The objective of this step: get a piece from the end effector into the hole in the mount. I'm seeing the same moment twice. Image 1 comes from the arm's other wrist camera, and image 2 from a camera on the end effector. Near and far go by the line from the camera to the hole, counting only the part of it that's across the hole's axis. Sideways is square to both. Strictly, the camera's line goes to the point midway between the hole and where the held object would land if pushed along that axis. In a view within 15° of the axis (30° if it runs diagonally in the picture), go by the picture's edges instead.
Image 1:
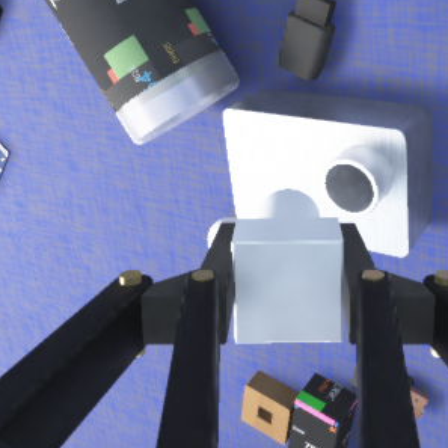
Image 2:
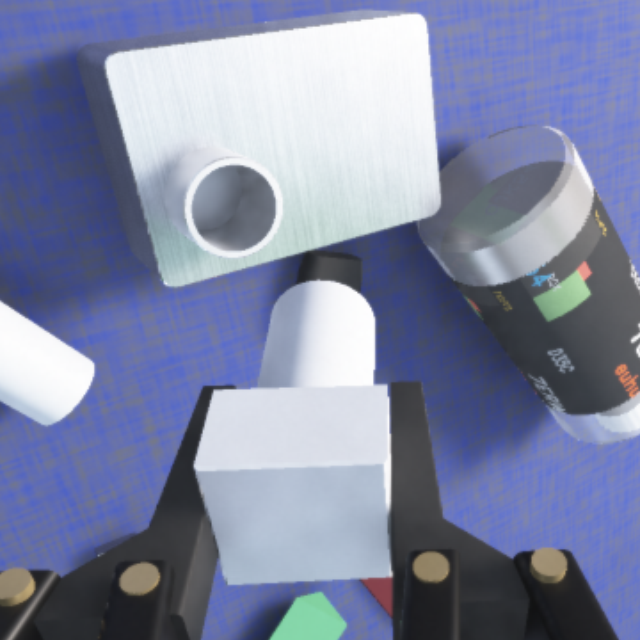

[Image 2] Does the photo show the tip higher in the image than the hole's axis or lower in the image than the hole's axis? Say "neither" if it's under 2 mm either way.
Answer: Lower

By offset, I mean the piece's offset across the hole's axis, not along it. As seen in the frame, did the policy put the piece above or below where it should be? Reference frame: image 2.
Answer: Below

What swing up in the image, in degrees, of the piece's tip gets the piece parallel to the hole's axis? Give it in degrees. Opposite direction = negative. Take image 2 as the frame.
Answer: -12.1

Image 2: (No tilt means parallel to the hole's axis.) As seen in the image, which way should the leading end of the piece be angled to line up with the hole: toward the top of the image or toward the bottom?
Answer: bottom
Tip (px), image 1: (288, 219)
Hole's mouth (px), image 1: (348, 188)
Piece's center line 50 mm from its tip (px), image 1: (288, 292)
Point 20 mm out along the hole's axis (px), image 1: (323, 213)
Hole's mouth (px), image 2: (235, 209)
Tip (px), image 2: (323, 324)
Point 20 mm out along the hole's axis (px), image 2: (270, 229)
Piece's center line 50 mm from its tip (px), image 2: (301, 525)
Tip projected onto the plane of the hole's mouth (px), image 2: (235, 261)
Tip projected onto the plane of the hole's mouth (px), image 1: (353, 159)
